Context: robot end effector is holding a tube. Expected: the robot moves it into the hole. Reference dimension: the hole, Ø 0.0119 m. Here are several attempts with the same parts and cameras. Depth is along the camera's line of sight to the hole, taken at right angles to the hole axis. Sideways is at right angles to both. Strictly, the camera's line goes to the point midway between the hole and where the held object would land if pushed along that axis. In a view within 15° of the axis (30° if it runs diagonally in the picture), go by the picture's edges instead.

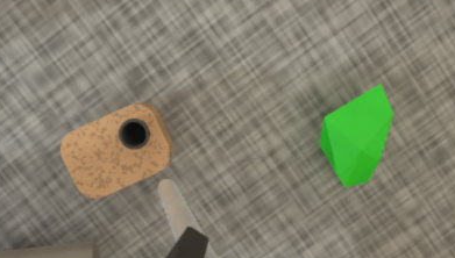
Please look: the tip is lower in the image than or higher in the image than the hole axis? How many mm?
lower, 23.8 mm

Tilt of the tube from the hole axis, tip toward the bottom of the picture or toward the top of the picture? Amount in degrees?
0 degrees

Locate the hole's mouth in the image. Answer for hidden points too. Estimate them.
[133, 134]

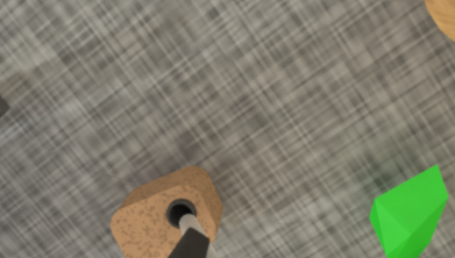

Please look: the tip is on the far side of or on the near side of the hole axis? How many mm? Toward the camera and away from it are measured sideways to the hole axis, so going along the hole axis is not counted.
near side, 2.6 mm

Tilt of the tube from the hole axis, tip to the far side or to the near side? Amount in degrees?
far side, 17 degrees

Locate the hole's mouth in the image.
[180, 215]

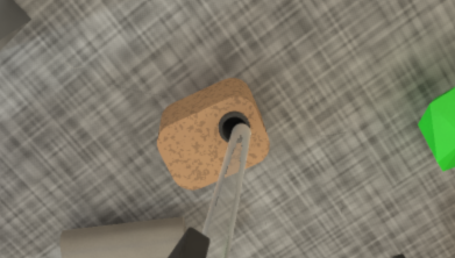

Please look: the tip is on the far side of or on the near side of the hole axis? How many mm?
0.0 mm

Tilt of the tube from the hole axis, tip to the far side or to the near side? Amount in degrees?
far side, 5 degrees

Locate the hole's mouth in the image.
[234, 129]

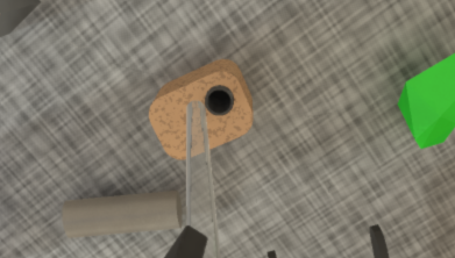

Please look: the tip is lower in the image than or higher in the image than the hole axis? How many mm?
higher, 4.4 mm

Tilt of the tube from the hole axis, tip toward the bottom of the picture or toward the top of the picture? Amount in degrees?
up, 2 degrees

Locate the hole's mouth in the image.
[219, 101]

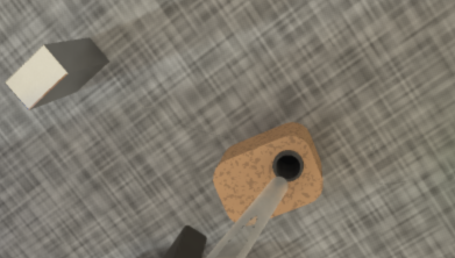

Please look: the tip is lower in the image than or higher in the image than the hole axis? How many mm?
lower, 6.1 mm

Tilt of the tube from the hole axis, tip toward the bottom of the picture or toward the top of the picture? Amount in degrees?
down, 6 degrees

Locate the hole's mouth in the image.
[287, 167]

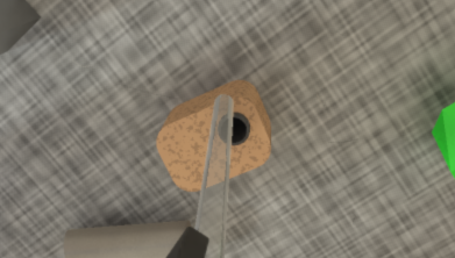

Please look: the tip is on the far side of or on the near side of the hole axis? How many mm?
near side, 11.0 mm

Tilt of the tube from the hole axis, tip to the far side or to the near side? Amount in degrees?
near side, 3 degrees

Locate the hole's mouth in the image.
[233, 130]

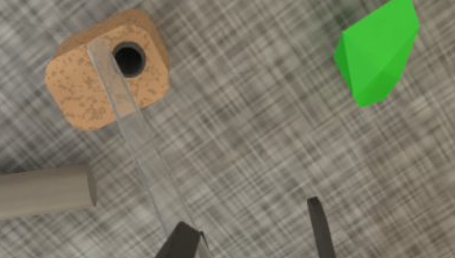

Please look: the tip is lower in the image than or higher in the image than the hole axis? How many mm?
higher, 5.8 mm

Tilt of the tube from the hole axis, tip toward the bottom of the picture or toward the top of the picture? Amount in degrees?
up, 9 degrees

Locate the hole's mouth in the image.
[128, 61]

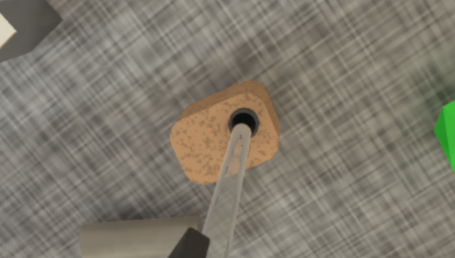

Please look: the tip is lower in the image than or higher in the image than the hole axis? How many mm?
0.0 mm

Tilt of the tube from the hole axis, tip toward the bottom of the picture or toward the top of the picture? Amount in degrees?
0 degrees

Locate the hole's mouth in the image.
[243, 124]
